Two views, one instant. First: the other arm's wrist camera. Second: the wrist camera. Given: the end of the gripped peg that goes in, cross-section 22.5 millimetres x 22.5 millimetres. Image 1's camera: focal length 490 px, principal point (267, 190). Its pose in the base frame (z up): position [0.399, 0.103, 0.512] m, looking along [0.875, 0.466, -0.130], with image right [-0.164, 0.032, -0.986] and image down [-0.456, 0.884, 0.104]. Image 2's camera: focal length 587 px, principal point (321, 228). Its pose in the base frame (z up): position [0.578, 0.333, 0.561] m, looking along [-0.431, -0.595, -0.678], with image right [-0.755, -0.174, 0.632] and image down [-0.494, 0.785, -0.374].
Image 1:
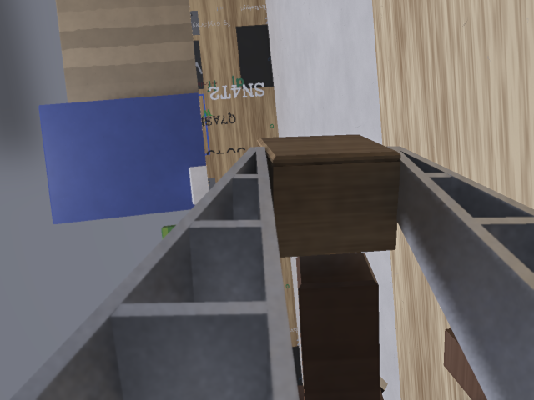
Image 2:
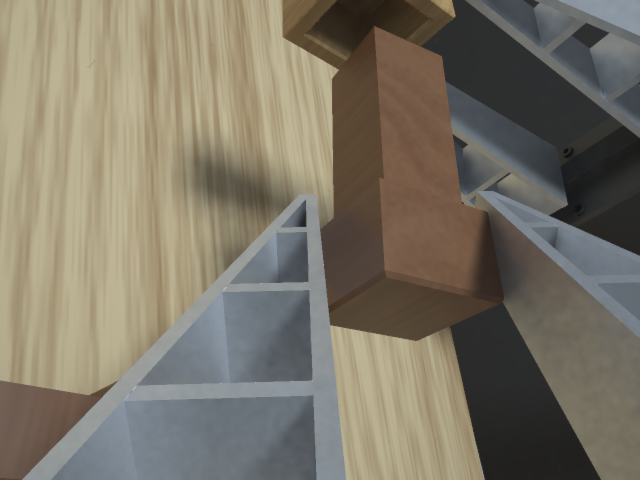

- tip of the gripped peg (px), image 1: (333, 267)
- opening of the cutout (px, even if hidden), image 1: (321, 233)
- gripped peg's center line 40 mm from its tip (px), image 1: (338, 381)
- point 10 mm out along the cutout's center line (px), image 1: (320, 263)
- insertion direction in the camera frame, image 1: [-0.01, -0.97, -0.25]
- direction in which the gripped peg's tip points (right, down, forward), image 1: [-0.07, -0.96, -0.25]
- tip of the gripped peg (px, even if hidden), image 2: (385, 65)
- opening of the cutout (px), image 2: (367, 27)
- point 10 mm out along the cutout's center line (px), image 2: (370, 52)
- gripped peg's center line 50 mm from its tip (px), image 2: (396, 216)
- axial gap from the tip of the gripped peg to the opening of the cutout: 8.0 mm
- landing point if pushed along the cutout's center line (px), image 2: (382, 45)
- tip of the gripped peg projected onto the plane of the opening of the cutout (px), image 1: (334, 242)

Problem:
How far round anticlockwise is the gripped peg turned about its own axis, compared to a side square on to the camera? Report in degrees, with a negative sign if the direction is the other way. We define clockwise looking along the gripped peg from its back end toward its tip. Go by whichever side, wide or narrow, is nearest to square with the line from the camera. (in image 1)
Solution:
-5

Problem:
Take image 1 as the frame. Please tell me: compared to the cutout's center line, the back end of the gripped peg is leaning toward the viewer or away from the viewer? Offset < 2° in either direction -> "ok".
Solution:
ok

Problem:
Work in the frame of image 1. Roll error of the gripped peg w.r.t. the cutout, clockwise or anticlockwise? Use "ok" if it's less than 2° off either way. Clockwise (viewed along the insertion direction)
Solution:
anticlockwise

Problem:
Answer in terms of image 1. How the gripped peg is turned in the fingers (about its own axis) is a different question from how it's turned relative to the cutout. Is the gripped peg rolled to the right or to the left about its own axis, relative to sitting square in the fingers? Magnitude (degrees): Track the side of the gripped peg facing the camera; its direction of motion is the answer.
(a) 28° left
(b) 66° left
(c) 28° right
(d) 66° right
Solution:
c

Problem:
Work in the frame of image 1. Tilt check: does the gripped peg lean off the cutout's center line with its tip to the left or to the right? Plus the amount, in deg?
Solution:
left, 3°

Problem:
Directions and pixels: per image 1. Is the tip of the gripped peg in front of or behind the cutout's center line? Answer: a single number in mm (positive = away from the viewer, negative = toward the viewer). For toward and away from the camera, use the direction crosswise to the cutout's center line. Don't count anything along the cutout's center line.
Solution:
-7.0
